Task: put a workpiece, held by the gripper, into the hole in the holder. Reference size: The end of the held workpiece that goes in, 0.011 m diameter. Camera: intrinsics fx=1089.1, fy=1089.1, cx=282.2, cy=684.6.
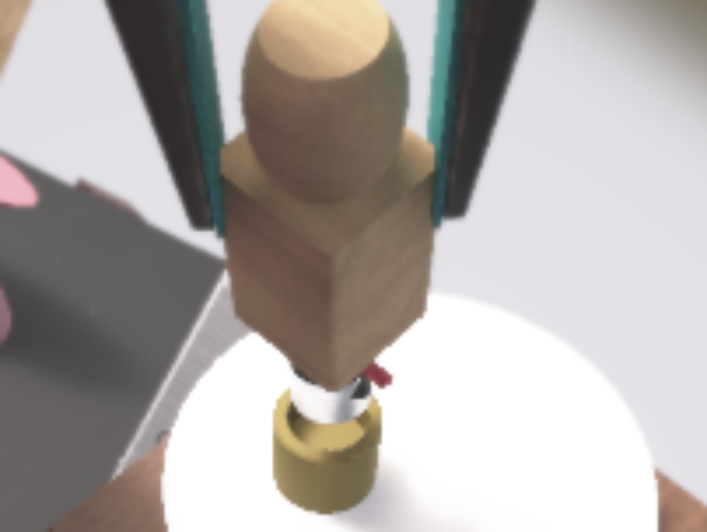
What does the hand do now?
Swing the workpiece's back end 3° to the right and 6° further from the camera, pivoting on its tip. Move the workpiece 2 mm further from the camera. Then slide it straight in.

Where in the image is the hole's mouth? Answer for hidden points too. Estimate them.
(328, 416)

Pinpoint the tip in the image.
(331, 390)

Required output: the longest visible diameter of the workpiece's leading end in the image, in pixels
79

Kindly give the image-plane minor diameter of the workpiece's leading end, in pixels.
68

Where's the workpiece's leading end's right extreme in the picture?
(371, 391)

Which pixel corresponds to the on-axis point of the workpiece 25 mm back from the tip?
(328, 257)

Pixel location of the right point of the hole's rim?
(368, 419)

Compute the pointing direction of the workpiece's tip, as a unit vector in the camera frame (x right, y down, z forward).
[0.06, 0.33, 0.94]

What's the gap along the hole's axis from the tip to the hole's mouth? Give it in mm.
8 mm

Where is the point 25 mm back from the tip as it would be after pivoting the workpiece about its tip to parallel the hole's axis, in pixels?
(343, 239)

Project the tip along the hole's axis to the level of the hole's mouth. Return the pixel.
(328, 430)
